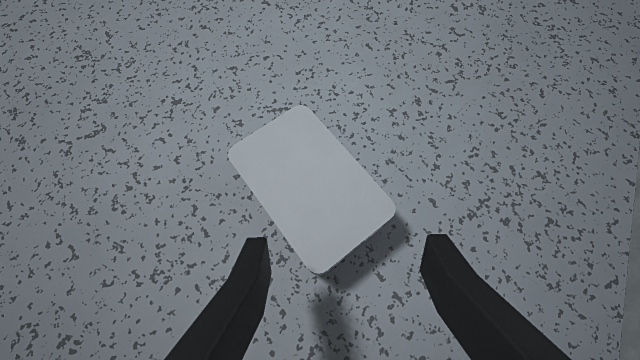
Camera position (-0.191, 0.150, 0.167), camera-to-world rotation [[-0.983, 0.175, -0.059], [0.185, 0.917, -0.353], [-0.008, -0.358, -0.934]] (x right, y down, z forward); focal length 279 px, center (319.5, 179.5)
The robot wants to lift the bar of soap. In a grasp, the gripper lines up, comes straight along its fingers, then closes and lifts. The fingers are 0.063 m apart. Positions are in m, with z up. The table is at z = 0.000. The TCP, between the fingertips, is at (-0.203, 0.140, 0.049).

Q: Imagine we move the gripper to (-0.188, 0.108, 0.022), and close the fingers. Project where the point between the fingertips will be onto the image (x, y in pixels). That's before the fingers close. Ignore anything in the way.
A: (301, 204)

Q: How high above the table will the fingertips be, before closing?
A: 0.022 m

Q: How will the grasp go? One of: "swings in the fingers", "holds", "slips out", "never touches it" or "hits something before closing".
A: hits something before closing
